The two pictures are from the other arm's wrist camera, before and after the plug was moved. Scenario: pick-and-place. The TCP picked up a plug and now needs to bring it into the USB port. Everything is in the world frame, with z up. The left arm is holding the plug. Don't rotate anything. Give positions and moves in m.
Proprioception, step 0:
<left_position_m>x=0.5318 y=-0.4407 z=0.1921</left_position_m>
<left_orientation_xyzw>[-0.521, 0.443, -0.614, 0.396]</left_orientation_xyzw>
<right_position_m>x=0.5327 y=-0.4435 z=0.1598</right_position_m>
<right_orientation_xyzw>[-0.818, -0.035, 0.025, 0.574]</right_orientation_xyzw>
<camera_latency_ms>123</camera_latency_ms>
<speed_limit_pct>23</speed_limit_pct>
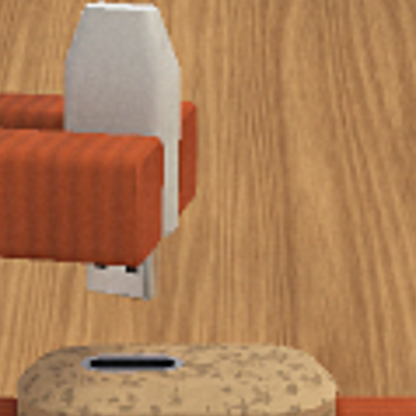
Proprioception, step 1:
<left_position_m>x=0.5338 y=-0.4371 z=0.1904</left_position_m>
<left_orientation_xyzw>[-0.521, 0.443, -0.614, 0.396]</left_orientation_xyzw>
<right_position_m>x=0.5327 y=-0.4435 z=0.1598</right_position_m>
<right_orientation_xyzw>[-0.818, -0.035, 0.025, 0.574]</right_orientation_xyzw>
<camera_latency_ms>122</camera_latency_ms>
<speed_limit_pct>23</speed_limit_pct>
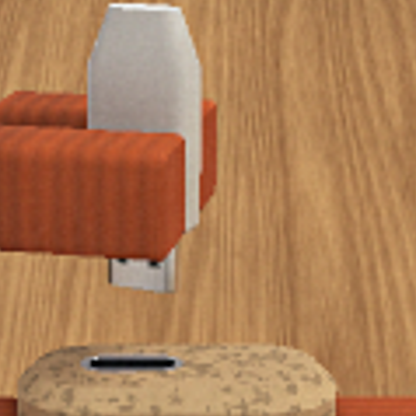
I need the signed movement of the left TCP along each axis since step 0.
x=0.0020 y=0.0036 z=-0.0017
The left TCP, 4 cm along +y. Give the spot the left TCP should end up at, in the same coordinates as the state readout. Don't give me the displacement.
x=0.5338 y=-0.3971 z=0.1904
